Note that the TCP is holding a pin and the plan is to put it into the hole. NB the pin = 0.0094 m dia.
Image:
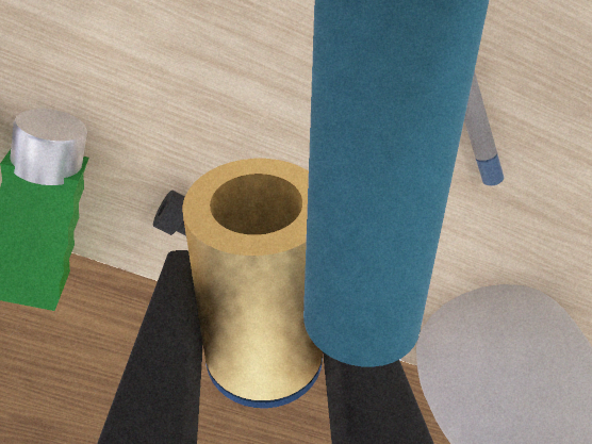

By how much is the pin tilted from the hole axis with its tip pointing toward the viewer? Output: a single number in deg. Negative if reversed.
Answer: 3

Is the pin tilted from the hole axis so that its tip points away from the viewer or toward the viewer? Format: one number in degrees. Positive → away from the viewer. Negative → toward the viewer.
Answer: -3

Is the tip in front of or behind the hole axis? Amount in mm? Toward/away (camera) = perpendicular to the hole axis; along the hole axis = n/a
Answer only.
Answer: in front, 17.0 mm
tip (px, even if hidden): [360, 324]
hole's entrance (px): [256, 202]
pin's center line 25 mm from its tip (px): [394, 39]
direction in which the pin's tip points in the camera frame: [0.02, 0.80, 0.60]
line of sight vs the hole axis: 49°
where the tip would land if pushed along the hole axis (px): [359, 336]
